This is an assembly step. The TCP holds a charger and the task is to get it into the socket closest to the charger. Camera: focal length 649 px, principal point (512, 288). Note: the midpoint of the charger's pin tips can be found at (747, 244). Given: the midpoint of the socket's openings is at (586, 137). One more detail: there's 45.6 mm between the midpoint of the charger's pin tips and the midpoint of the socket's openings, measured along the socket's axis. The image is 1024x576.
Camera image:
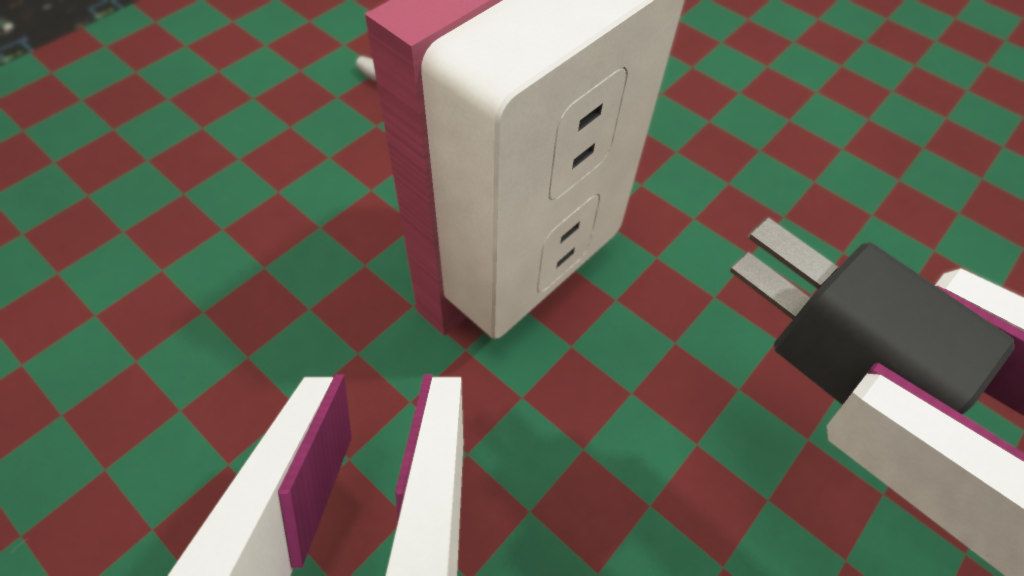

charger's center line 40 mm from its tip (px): (915, 368)
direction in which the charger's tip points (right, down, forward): [-0.69, -0.63, 0.37]
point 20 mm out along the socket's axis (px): (652, 181)
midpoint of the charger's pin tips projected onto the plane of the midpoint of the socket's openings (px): (586, 136)
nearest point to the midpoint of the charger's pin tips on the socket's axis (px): (747, 244)
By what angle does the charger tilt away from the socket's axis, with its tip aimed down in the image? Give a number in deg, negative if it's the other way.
-2
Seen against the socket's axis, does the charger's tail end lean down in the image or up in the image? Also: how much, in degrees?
down, 2°
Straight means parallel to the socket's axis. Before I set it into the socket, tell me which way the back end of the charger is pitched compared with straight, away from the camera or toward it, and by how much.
Toward the camera by 2°
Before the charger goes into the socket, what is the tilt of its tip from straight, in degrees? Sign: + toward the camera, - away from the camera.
-2°
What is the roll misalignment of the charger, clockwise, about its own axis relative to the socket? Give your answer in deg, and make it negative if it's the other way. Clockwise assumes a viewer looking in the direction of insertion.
-2
